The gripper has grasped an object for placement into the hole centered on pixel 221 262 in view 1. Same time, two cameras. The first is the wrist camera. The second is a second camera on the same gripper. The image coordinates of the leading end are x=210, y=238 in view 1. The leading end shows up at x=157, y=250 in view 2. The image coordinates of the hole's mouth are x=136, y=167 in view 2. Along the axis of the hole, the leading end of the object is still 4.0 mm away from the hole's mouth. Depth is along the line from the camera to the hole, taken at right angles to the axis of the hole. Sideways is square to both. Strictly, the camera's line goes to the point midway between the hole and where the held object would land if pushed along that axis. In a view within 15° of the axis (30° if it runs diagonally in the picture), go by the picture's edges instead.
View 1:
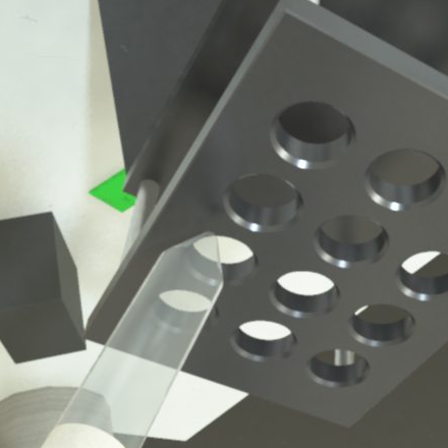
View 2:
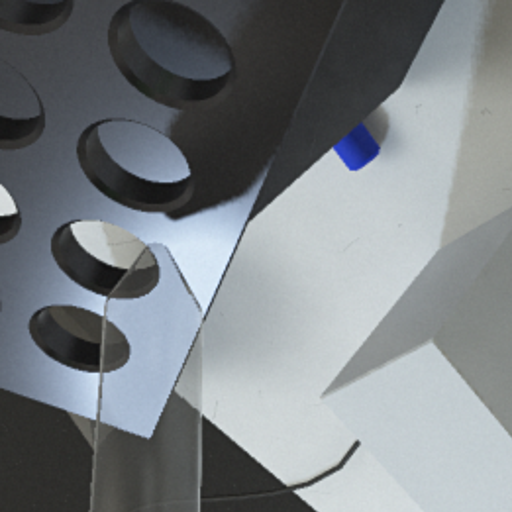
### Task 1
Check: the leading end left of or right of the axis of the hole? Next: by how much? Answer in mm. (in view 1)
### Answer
Left, 3 mm

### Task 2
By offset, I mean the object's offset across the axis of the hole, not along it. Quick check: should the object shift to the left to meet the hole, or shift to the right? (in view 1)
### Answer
It should shift to the right.

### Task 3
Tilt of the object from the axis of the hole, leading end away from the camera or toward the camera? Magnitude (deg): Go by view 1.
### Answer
Away, 7°

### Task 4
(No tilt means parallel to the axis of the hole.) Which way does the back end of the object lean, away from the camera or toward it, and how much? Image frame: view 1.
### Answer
Toward the camera, 7 degrees.

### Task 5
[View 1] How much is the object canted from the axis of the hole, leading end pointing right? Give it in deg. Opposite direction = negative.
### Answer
+13

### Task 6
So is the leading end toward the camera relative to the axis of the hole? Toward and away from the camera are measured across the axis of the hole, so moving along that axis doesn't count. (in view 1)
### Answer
Yes

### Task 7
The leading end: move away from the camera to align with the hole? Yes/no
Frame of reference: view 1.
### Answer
Yes
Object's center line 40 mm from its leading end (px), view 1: x=128, y=384
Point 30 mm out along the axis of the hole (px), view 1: x=202, y=382
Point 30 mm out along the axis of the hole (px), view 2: x=63, y=317
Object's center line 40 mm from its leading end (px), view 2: x=146, y=492
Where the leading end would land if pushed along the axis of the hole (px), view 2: x=164, y=232
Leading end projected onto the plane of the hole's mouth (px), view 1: x=212, y=223
